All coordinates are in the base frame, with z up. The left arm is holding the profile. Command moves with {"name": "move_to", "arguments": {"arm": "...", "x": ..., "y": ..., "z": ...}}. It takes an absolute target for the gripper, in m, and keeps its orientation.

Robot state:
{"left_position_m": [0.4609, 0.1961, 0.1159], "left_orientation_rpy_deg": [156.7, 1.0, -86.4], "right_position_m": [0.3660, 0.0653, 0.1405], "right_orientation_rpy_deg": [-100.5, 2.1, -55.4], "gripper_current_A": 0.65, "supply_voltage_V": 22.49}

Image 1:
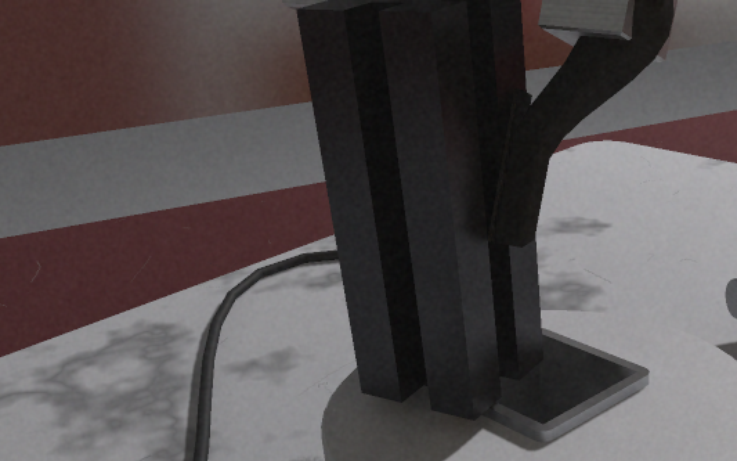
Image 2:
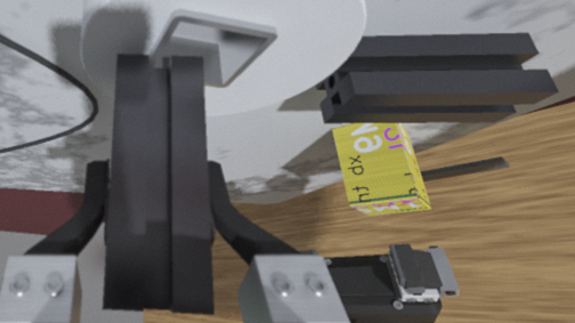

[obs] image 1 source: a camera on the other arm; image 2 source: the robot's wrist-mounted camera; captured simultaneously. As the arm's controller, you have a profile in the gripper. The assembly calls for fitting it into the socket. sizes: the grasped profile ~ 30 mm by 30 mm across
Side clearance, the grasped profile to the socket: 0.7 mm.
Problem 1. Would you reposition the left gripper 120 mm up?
{"name": "move_to", "arguments": {"arm": "left", "x": 0.4609, "y": 0.1961, "z": 0.2359}}
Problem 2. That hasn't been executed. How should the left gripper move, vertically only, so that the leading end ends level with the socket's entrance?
{"name": "move_to", "arguments": {"arm": "left", "x": 0.4609, "y": 0.1961, "z": 0.1145}}
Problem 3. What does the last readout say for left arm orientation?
[156.7, 1.0, -86.4]
